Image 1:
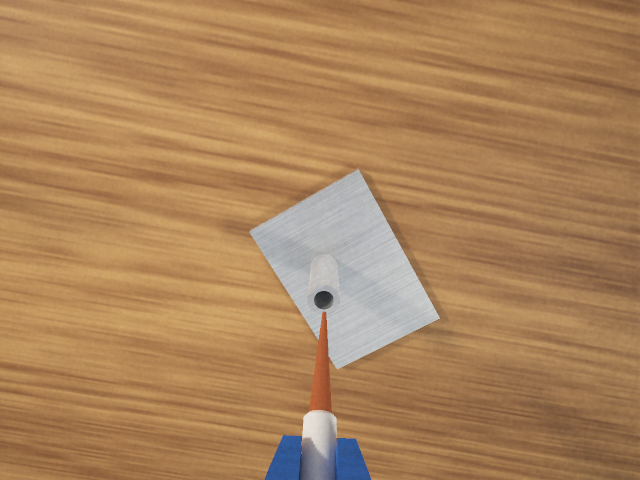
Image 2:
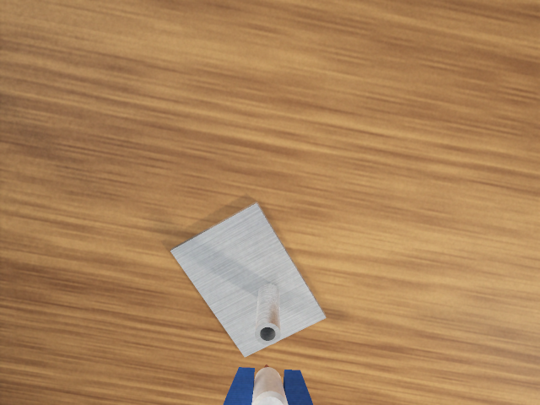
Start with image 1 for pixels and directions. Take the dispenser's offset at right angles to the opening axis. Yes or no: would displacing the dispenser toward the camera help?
No

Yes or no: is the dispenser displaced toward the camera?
Yes

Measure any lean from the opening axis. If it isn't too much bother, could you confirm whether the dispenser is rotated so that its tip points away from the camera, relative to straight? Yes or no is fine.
No

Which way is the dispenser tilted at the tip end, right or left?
Right
